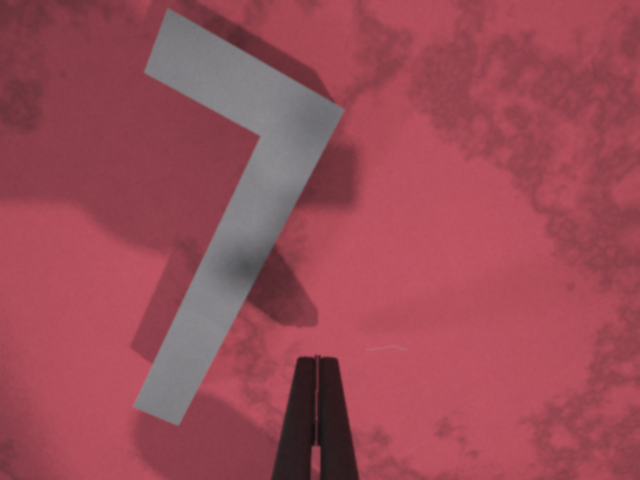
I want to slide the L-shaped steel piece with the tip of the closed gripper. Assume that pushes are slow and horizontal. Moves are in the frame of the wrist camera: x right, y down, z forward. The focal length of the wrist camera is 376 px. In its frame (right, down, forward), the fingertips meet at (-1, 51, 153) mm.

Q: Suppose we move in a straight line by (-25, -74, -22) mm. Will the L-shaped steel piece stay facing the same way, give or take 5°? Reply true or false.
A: false

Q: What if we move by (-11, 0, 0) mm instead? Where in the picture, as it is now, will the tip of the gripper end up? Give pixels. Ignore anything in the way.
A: (291, 364)
